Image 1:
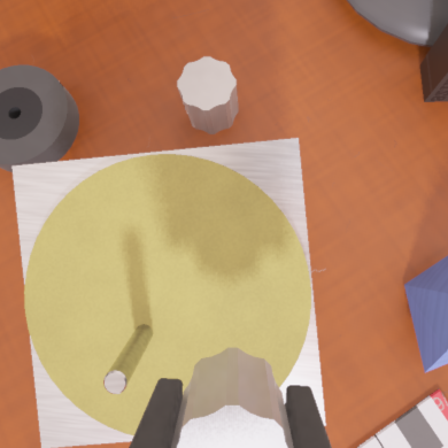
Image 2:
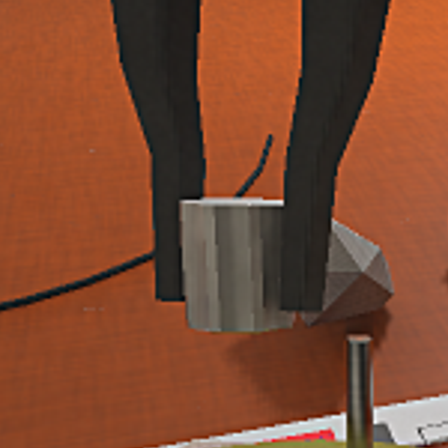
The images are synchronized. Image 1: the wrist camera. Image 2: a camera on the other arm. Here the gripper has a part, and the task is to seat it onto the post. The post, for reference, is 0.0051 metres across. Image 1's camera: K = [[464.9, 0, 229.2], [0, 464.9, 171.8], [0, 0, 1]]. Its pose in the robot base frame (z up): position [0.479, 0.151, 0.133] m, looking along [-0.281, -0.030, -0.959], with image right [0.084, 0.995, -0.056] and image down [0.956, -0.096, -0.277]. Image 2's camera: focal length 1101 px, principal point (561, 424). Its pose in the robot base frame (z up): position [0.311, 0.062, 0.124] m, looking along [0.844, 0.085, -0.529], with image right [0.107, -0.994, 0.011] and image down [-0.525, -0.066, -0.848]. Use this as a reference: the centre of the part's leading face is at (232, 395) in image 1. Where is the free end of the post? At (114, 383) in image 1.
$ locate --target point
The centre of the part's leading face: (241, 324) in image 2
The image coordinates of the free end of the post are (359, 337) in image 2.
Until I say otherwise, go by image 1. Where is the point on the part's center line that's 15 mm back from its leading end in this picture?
(232, 437)
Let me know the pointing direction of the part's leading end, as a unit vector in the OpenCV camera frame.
[0.01, -0.02, 1.00]
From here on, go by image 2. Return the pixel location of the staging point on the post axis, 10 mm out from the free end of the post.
(358, 285)
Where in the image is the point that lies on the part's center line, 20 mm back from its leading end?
(236, 220)
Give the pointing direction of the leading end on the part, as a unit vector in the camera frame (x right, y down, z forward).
[-0.03, 0.97, 0.25]
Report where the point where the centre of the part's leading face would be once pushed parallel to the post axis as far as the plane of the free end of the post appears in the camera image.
(241, 326)
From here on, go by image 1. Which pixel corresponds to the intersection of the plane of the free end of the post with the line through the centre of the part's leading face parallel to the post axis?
(232, 395)
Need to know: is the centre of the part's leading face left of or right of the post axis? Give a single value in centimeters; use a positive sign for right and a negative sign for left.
2.47
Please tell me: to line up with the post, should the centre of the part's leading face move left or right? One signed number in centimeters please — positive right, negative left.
-2.47
